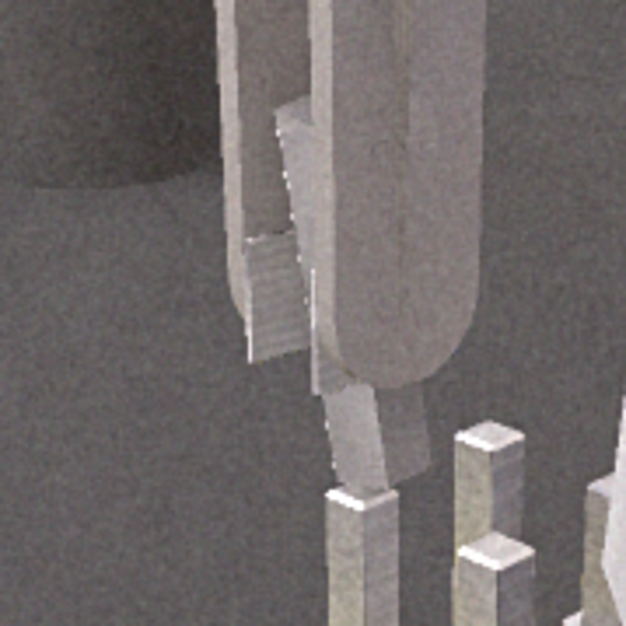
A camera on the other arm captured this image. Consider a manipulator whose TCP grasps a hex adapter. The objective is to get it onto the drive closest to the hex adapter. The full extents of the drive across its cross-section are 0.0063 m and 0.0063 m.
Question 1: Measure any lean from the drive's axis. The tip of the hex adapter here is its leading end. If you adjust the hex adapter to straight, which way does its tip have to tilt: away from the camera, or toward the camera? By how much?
Toward the camera, 8 degrees
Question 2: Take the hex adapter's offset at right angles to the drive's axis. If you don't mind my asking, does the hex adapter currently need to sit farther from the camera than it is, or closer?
closer
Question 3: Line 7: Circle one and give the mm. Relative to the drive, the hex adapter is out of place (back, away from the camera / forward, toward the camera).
Back, away from the camera, 2.7 mm
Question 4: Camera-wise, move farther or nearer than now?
Nearer
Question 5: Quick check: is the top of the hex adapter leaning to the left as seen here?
Yes.
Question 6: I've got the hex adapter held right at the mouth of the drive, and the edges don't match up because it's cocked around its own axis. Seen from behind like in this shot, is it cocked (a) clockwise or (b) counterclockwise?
a
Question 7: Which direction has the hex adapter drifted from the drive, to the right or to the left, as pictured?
It has drifted to the right.
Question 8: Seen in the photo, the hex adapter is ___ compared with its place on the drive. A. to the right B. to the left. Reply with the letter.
A
